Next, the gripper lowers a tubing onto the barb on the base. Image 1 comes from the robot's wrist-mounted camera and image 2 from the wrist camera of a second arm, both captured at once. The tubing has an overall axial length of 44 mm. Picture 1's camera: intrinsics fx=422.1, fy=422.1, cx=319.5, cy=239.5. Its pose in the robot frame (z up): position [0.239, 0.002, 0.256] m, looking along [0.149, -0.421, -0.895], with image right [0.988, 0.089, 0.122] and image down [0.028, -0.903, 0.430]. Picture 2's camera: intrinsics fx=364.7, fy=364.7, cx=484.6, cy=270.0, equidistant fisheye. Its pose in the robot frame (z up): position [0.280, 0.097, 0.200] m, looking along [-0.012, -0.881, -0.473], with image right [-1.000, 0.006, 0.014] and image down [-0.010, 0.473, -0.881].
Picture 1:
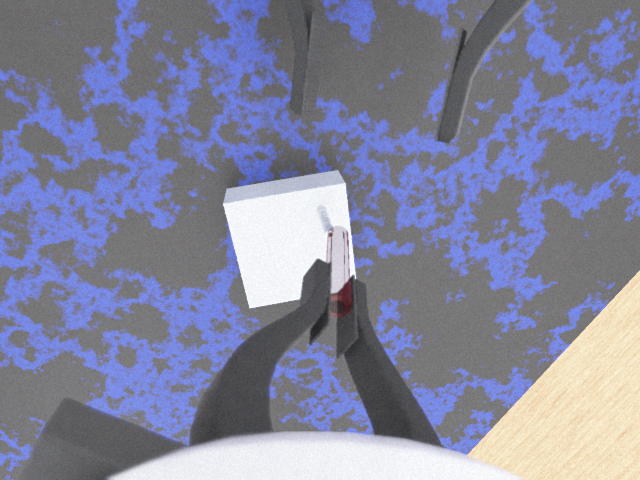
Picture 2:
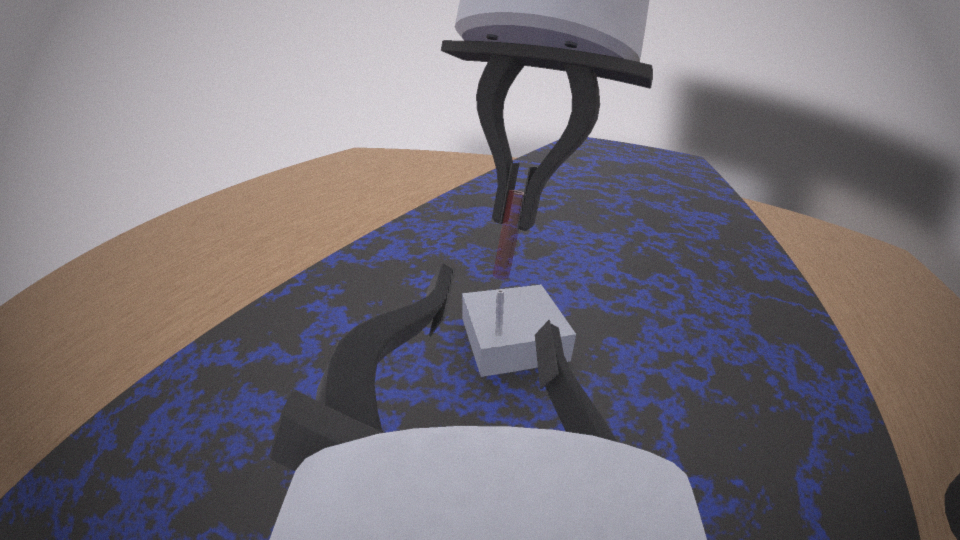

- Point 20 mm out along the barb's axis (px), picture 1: (337, 257)
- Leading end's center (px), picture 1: (337, 234)
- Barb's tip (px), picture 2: (500, 291)
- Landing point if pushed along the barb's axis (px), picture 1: (332, 221)
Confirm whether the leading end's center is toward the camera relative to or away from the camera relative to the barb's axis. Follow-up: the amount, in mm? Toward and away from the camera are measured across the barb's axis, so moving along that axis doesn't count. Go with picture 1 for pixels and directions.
Toward, 5.1 mm
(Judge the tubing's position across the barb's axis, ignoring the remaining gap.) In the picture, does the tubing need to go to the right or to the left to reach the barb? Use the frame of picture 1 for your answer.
It needs to go to the left.
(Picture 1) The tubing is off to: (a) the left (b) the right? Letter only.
b
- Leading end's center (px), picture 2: (500, 276)
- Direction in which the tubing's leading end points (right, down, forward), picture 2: [-0.17, 0.91, 0.38]
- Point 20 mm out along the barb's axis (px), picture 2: (501, 257)
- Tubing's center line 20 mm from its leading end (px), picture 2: (508, 239)
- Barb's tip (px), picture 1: (330, 234)
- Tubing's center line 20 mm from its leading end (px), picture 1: (337, 263)
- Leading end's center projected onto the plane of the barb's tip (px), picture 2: (499, 297)
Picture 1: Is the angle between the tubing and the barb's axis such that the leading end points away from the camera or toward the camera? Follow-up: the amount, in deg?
Toward, 1°
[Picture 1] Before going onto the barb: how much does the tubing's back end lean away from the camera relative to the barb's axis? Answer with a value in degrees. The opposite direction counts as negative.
1
